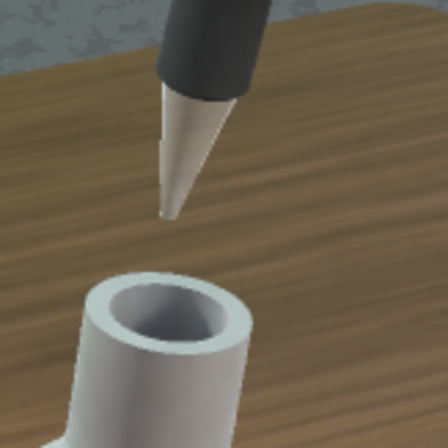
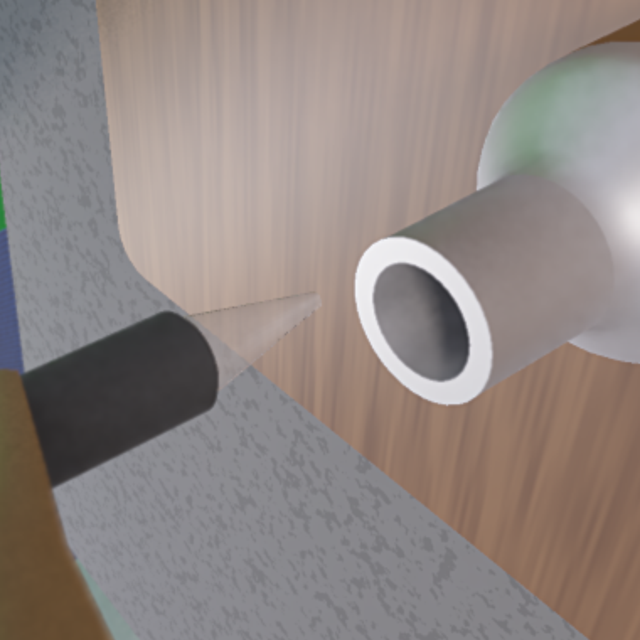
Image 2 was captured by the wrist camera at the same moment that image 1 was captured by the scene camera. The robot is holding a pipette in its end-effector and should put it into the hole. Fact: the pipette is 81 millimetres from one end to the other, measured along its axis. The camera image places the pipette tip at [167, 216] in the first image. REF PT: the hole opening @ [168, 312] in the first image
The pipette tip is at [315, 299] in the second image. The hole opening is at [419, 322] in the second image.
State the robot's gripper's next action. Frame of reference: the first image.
Swing the pipette's tail end 5° to the left, pivoting on its tip. Move the pipette 2 mm to the right and 9 mm nearer to the camera. Then push it straight in.

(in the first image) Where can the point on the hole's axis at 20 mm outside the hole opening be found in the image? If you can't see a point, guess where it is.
[190, 179]

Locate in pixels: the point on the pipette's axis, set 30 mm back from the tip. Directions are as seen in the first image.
[219, 12]

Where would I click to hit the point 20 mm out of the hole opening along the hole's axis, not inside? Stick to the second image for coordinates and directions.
[293, 392]

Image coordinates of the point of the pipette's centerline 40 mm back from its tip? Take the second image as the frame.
[42, 428]

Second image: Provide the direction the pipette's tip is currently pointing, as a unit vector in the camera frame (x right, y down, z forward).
[0.84, -0.39, 0.38]

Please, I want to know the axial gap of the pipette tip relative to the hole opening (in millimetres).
10 mm

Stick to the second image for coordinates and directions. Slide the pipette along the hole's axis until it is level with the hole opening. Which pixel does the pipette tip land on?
[375, 268]

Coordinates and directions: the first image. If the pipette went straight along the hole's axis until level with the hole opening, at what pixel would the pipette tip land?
[157, 280]
